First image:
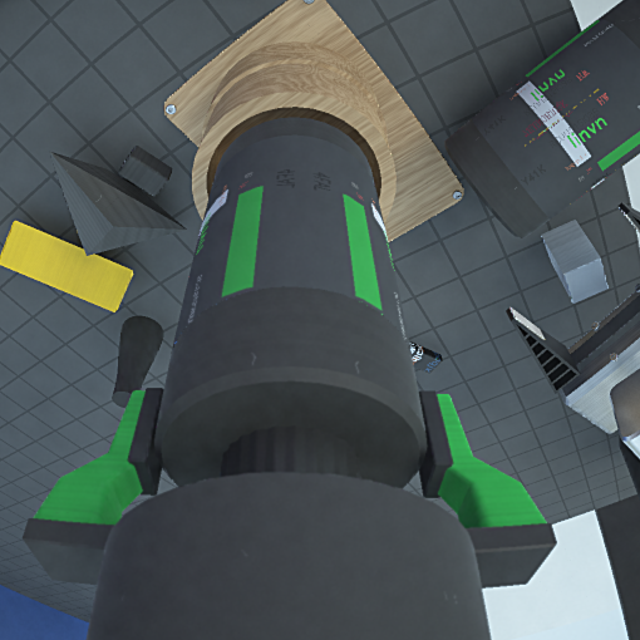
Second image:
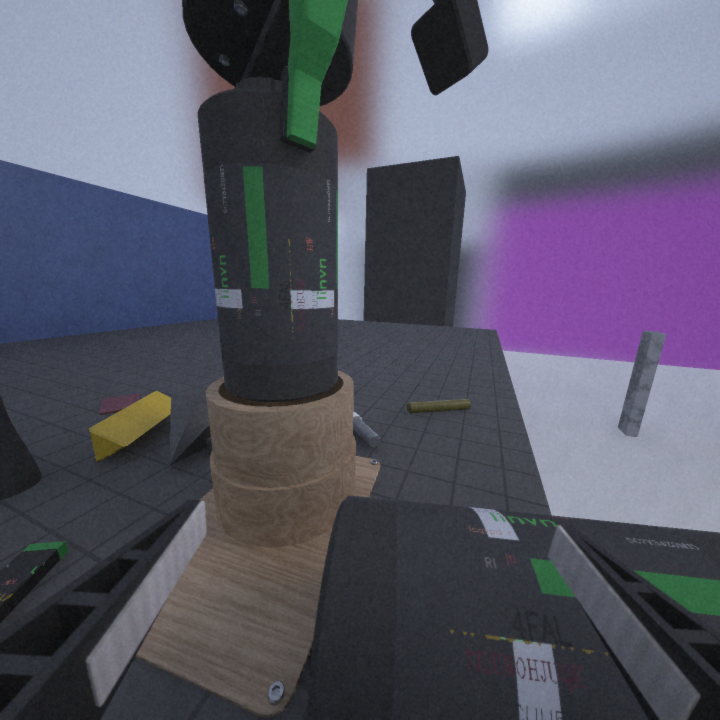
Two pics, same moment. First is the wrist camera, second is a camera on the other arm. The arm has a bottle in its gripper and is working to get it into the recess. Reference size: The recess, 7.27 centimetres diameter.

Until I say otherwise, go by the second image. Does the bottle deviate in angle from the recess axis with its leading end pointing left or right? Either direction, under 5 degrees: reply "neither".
neither
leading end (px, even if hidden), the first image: (293, 188)
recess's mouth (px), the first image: (293, 188)
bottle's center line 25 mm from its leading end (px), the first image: (293, 219)
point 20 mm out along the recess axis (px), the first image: (293, 212)
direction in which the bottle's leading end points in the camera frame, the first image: [0.00, -0.74, 0.67]
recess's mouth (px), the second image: (284, 382)
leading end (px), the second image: (283, 382)
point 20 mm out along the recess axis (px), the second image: (282, 350)
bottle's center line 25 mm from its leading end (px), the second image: (282, 342)
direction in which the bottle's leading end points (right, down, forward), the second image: [-0.02, 0.97, 0.25]
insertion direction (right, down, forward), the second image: [-0.02, 0.97, 0.25]
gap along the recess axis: 0 mm
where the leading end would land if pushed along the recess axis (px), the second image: (284, 382)
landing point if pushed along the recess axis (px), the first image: (293, 188)

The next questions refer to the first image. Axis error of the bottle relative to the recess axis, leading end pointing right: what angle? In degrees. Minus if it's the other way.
0
